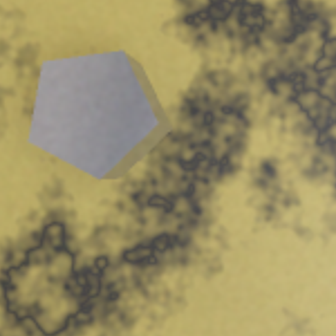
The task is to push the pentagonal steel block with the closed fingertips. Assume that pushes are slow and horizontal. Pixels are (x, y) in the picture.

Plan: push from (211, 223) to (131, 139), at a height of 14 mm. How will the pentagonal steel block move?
It slides along with almost no turn.
